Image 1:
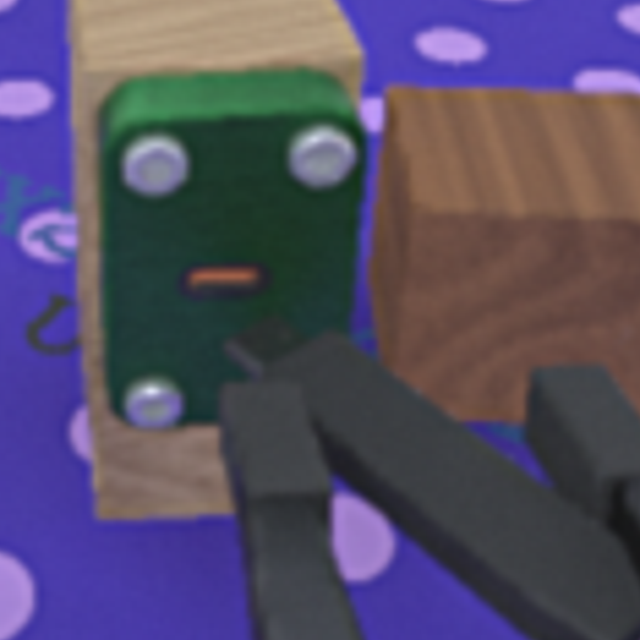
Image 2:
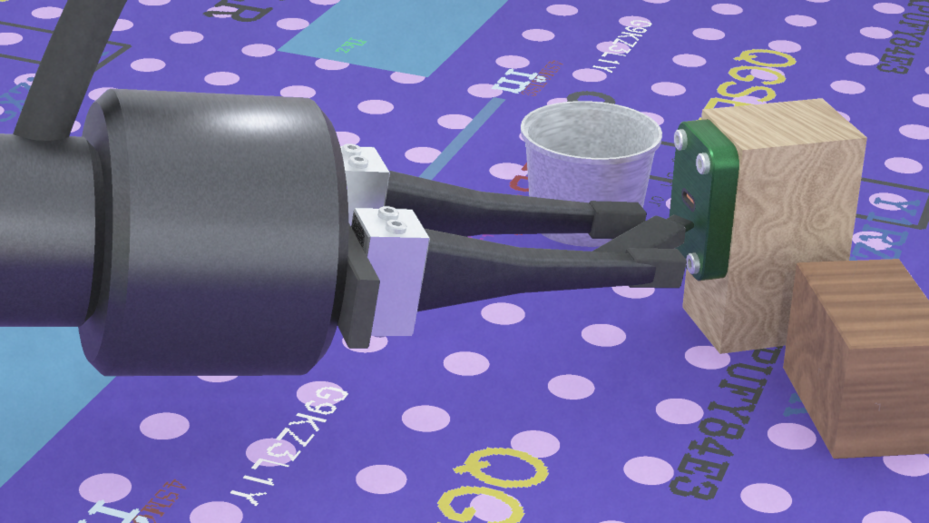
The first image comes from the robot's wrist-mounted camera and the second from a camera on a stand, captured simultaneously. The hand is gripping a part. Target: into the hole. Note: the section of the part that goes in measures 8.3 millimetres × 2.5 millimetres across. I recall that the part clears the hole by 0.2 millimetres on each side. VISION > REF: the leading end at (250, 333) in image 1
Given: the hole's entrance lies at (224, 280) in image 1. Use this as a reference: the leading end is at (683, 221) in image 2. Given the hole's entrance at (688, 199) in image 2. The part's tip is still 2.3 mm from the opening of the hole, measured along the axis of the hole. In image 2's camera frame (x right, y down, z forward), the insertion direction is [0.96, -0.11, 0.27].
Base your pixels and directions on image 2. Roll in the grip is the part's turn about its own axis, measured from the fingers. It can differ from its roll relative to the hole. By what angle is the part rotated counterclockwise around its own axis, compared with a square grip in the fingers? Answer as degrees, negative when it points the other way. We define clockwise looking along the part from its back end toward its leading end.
0

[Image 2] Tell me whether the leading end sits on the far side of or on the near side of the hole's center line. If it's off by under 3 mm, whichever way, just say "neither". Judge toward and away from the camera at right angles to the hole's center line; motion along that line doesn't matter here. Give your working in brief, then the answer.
Image 2: leading end at (683, 221), hole at (688, 199)
Image 1: leading end at (250, 333), hole at (224, 280)
Let g be the gap along the axis, d the offset away from image 2's camera, and s the offset downward in image 2
s ≈ 6.3 mm
In image 2 it looks 2.2 mm out along the axis: 0.92 g + 0.38 d = 2.2
In image 1 it looks 1.3 mm across the axis (right is positive): -0.96 d + 0.27 s = 1.3
Solving: g = 2.2 mm, d = 0.4 mm
=> neither

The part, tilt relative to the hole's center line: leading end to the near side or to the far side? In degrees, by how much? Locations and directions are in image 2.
29° to the far side

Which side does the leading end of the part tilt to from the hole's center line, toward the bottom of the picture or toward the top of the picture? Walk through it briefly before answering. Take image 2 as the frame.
Leading end at (683, 221)
20 mm back along its center line: (644, 243)
If it were straight, that would be at (621, 228)
The difference has a component of 17.7 px toward the bottom of the picture
At about 3.37 px/mm, that's 17.7 / 3.37 = 5.3 mm
Its back end leans asin(5.3 / 20) = 15° that way, so its leading end points toward the top of the picture
=> up

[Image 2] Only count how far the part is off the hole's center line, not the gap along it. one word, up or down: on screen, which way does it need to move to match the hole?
up

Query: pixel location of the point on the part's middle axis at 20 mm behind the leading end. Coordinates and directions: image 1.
(388, 442)

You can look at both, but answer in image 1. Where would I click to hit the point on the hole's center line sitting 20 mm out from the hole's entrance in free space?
(257, 413)

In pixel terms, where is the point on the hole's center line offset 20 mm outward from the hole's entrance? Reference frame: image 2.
(626, 206)

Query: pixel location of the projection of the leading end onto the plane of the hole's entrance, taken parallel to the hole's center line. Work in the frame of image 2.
(690, 220)

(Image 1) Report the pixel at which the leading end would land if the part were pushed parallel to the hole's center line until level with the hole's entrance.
(246, 319)

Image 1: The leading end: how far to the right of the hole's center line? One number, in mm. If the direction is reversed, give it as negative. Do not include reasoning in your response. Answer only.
1.3
